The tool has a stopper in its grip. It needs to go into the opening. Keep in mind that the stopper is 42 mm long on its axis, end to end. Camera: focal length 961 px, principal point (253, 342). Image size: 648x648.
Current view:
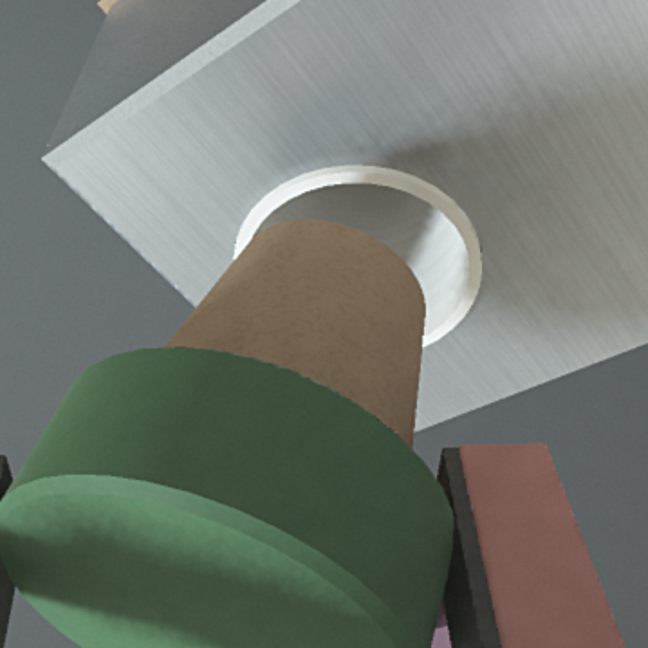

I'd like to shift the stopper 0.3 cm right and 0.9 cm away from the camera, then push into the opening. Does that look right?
Not yet. Swing the stopper's back end 13 degrees right and 3 degrees toward the camera, pivoting on its leading end. Then make that move, and slide it straight in.

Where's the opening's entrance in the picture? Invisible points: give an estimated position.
(355, 274)

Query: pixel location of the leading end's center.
(329, 296)

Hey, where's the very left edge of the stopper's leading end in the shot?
(237, 276)

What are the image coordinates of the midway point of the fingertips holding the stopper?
(226, 487)

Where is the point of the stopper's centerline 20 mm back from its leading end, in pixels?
(274, 429)

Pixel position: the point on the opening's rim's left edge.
(245, 268)

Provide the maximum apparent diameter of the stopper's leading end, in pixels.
195

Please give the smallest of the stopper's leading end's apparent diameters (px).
134

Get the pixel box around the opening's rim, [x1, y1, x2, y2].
[245, 183, 468, 352]

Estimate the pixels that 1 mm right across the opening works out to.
7.7

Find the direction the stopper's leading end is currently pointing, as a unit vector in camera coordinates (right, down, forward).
[0.33, -0.71, 0.63]

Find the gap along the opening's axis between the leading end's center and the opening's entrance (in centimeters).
1.4

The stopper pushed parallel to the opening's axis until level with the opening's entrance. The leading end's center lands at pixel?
(334, 221)

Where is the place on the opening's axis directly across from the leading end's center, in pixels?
(352, 350)
